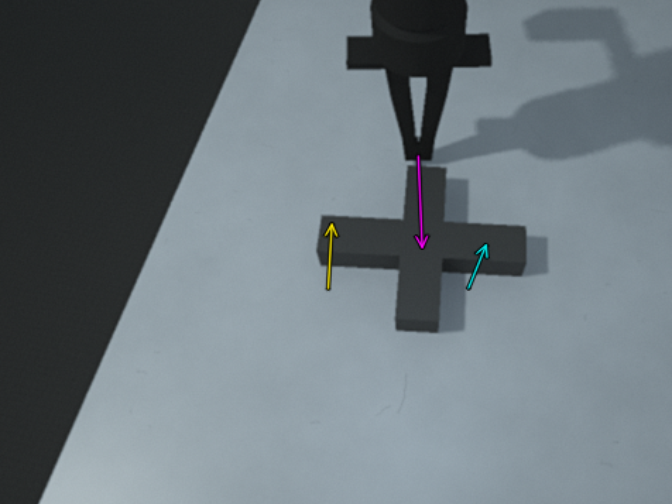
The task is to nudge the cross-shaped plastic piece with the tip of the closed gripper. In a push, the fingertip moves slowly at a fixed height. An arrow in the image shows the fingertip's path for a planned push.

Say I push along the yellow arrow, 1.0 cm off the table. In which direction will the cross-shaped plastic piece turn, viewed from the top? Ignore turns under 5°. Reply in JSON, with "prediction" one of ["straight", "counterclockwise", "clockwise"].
{"prediction": "clockwise"}
